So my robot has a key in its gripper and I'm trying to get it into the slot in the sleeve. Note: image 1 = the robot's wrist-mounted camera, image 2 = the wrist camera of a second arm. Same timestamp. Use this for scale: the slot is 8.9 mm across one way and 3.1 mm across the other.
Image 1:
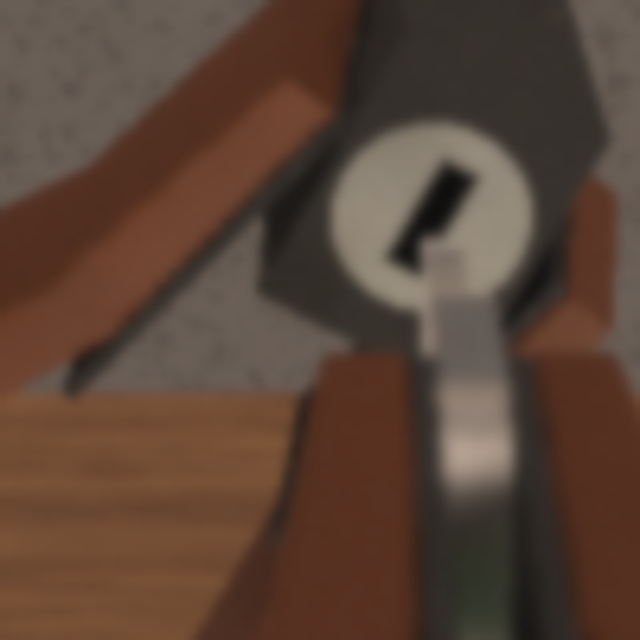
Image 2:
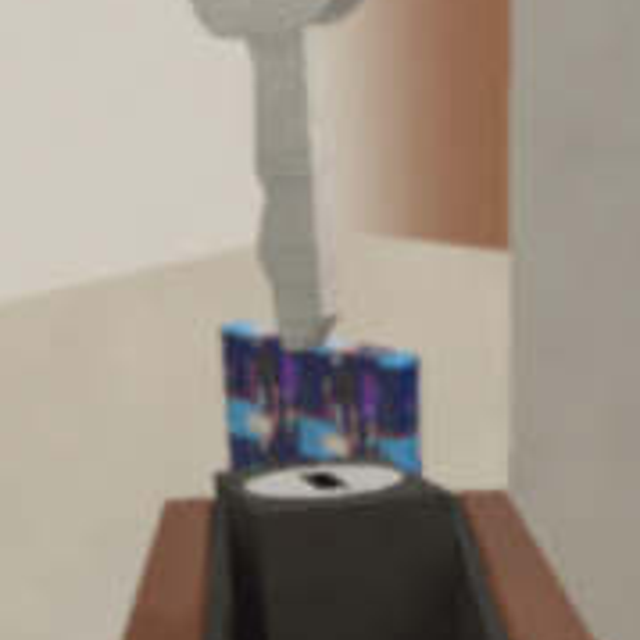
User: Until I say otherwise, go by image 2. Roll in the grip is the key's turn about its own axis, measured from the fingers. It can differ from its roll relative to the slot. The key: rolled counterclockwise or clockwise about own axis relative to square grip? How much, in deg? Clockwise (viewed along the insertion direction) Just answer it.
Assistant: 0 degrees

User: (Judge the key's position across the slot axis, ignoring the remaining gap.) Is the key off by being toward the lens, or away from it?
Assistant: Away from the lens, 1.4 mm.

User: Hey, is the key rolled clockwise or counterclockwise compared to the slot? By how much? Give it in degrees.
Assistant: Counterclockwise, 29 degrees

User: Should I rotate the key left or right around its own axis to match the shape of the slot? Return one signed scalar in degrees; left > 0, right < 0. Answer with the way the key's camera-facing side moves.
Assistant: 29

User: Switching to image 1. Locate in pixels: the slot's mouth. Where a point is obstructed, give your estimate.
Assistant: [431, 218]

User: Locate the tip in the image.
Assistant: [439, 257]

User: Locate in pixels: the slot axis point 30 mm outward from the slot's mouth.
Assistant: [446, 393]

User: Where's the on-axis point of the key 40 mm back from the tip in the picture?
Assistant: [467, 537]

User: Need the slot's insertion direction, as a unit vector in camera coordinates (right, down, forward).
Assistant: [0.01, -0.39, 0.92]

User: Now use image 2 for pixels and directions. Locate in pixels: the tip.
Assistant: [302, 348]

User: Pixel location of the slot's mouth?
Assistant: [323, 481]

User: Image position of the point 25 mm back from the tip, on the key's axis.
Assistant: [283, 60]

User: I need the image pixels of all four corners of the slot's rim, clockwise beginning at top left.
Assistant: [296, 475], [328, 471], [353, 487], [319, 491]

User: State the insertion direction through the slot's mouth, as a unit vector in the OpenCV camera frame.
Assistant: [0.08, 0.98, 0.18]

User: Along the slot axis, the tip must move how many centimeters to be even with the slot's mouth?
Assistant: 1.20 cm

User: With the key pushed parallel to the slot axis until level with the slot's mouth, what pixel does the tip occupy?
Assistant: [312, 479]

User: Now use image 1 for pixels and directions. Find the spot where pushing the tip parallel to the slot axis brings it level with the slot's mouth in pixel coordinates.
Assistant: [433, 196]

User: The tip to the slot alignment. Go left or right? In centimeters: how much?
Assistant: Left, 0.03 cm
